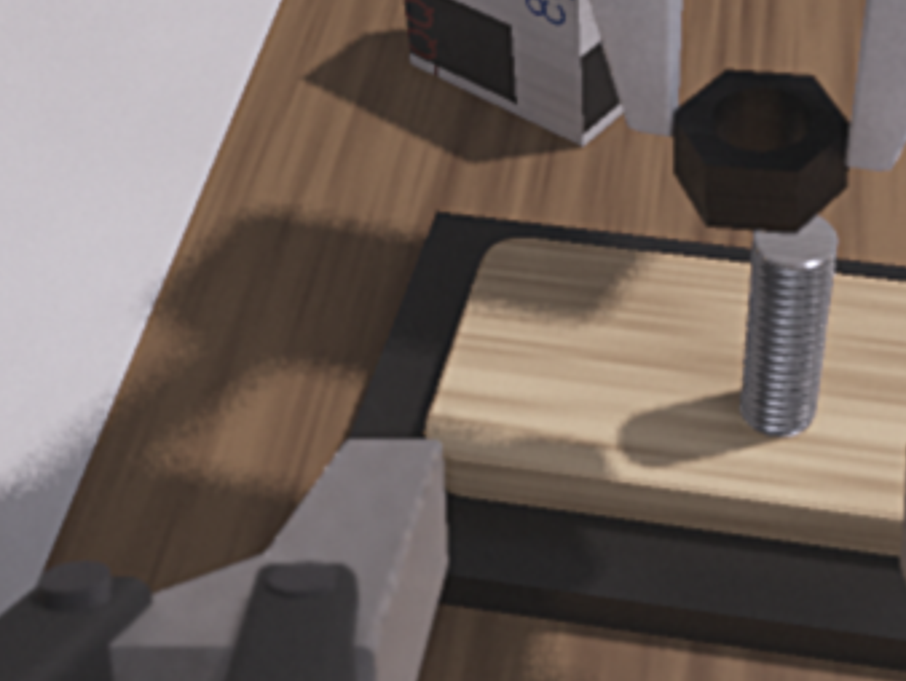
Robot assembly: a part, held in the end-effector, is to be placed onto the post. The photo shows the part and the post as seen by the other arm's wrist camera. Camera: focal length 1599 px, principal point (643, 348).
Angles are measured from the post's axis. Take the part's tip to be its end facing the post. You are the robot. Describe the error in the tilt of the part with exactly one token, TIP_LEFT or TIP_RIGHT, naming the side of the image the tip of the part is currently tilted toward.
TIP_RIGHT

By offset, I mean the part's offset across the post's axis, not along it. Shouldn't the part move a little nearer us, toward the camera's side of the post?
No

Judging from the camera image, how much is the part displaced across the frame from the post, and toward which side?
5 mm toward the left

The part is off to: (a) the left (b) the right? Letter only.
a

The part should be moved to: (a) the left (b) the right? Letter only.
b
